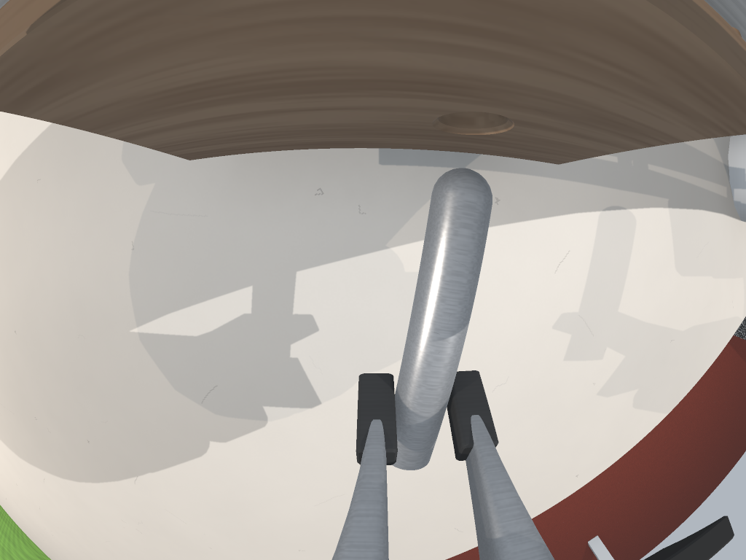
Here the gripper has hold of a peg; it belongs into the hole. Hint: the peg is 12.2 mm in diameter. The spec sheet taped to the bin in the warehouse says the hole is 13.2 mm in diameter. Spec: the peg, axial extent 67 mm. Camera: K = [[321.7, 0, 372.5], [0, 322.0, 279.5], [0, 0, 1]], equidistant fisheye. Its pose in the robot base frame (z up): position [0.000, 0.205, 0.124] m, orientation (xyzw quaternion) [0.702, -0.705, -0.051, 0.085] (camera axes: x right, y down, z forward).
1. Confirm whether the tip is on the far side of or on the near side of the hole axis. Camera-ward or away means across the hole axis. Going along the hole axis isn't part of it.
Far side
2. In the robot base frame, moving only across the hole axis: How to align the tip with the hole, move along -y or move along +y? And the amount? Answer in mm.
0 mm
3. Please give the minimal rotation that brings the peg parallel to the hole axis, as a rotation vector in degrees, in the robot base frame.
[0, 1, 9]
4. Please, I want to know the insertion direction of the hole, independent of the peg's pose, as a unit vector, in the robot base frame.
[1.00, 0.00, 0.00]
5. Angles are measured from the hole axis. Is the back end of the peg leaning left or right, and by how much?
Left, 8.3°
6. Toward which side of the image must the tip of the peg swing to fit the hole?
Left
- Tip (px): [466, 169]
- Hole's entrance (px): [473, 124]
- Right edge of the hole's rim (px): [508, 125]
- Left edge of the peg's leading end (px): [460, 168]
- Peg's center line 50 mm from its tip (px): [421, 398]
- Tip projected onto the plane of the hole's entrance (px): [465, 131]
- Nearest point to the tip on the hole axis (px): [474, 165]
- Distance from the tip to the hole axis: 5 mm
